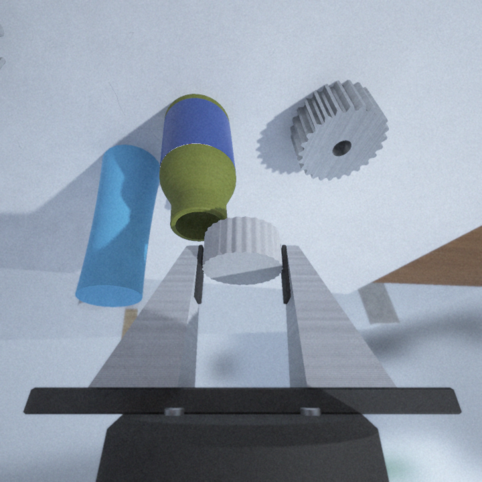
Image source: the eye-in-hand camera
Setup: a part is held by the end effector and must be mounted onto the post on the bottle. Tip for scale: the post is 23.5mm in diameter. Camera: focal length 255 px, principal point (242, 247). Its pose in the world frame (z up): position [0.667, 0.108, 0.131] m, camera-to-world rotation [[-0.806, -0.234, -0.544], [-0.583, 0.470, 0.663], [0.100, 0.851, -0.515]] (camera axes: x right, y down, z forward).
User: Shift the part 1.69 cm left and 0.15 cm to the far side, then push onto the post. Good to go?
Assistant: No. Swing the part's tail end 6 deg right and 2 deg to the near side, pivoting on its leading end. Then make that move, and guide it straight on.

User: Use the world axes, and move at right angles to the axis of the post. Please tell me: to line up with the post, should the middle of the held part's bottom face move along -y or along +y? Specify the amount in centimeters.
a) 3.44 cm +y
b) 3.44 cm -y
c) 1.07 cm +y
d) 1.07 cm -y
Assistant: c

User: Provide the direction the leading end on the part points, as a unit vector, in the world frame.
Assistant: [-0.06, -0.09, -0.99]

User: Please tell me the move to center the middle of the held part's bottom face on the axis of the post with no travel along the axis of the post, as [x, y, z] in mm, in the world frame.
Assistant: [13.1, 10.7, 0.0]

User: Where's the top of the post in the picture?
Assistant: (199, 226)

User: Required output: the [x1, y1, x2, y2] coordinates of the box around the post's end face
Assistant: [171, 208, 226, 241]

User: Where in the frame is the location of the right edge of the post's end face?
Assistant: (226, 225)

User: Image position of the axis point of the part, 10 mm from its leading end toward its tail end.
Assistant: (242, 261)

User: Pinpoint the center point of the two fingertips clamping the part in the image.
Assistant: (242, 249)

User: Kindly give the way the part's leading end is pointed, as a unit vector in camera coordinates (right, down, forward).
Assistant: [0.00, -0.87, 0.49]

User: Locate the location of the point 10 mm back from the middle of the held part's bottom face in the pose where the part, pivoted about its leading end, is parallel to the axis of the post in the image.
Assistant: (245, 260)

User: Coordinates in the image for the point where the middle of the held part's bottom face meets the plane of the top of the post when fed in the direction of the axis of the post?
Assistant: (240, 222)
